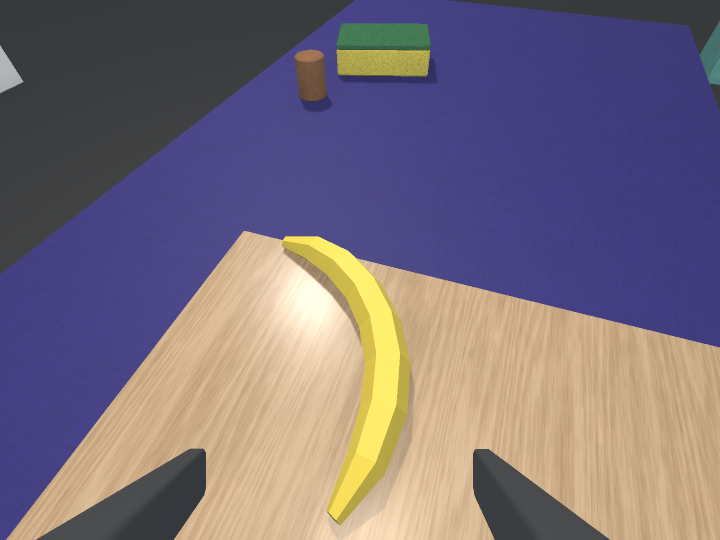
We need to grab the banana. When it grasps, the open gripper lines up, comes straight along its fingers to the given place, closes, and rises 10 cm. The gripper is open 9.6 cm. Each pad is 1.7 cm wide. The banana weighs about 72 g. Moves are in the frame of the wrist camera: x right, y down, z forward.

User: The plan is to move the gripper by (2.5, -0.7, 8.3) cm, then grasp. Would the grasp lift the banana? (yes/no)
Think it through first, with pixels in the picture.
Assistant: Open fingertips: (306, 385) and (475, 385)
Their height above the table: 1.0 cm
Way in: clear.
The fingers overlap it by 2.3 cm from their tips.
Width at the pads: 2.6 cm
Once gripped, the pads press on it about 5° from head-on.
Weight: about 72 g
Center of mass: (361, 328)
The pads can hold that.
Answer: yes

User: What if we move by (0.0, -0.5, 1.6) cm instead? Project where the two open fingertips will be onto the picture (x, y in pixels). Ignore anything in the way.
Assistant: (221, 439) and (462, 439)

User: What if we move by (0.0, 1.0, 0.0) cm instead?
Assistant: (206, 499) and (473, 500)

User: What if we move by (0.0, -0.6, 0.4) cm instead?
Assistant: (210, 450) and (470, 450)

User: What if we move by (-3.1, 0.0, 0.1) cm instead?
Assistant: (121, 469) and (385, 469)

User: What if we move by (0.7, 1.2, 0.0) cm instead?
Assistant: (225, 505) and (493, 506)

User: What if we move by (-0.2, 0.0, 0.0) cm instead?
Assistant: (201, 470) and (468, 471)

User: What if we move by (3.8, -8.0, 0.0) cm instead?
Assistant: (310, 250) and (578, 248)

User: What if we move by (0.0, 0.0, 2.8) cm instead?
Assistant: (231, 438) and (454, 438)
